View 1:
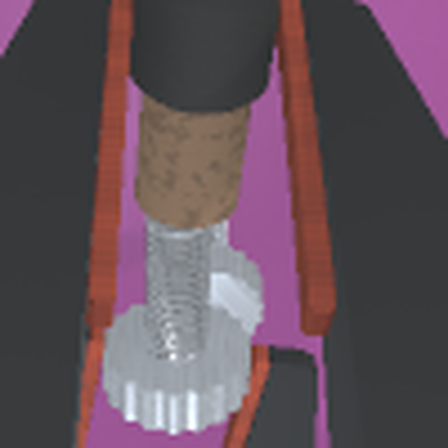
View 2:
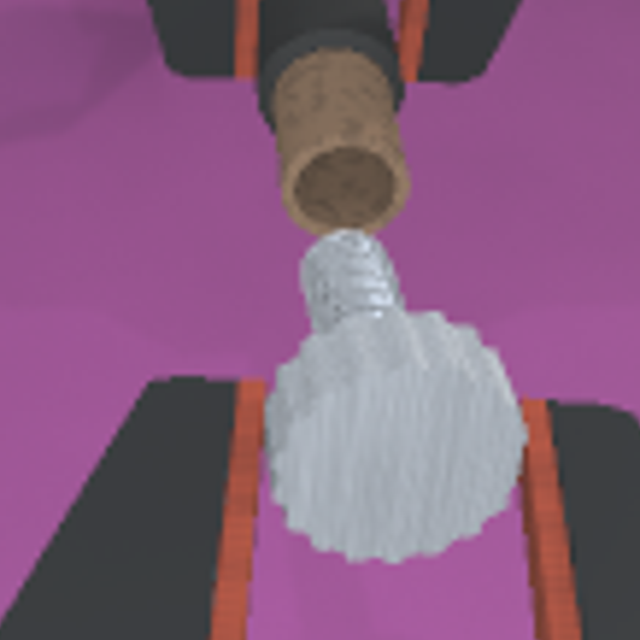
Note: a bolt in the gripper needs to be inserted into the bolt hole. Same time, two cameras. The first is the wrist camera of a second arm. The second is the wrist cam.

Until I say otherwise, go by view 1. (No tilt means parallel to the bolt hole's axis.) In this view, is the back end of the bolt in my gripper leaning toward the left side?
No
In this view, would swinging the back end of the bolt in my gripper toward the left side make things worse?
No
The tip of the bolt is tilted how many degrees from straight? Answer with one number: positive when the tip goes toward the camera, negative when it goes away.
-5°
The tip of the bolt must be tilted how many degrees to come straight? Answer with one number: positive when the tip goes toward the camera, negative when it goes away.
+5°
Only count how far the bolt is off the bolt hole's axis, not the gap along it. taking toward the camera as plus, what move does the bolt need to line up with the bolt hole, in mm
+3.8 mm
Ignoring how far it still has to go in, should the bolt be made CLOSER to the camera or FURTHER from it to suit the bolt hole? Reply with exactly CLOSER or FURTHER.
CLOSER
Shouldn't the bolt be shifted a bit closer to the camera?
Yes
